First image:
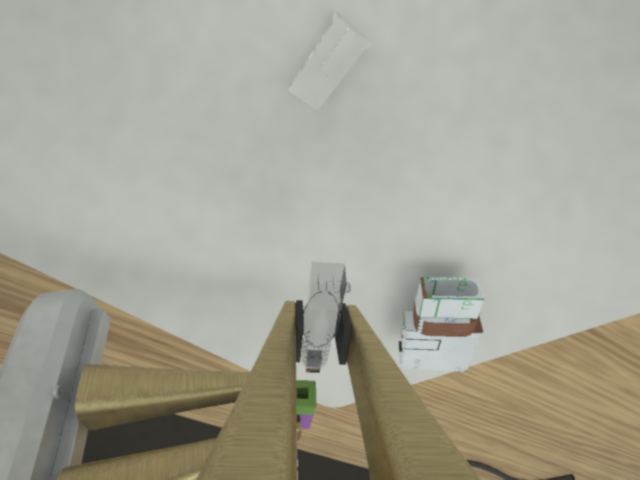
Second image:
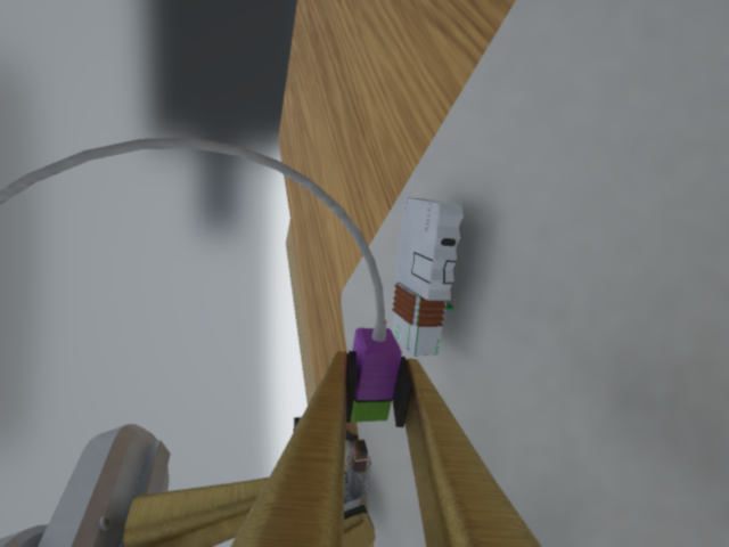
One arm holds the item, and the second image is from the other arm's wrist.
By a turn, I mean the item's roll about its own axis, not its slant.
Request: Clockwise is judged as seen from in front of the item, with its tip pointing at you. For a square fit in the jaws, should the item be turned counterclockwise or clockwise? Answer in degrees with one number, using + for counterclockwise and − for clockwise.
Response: 0
